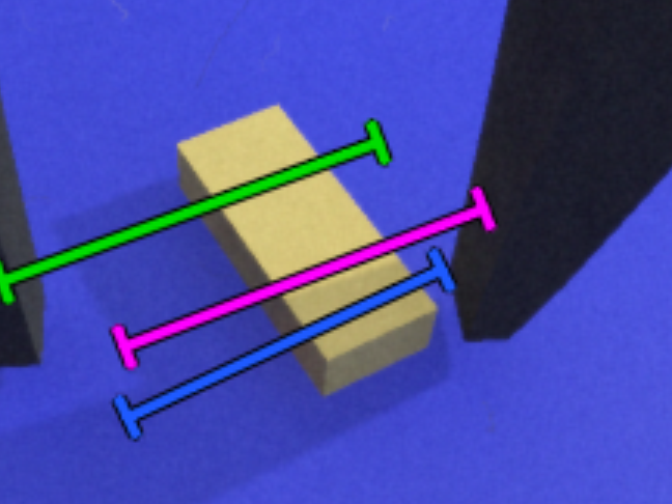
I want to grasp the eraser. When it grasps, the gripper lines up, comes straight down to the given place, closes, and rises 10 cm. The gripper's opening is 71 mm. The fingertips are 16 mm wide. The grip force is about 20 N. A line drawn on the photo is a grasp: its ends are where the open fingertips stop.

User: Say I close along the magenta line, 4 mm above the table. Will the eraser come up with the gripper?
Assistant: Yes
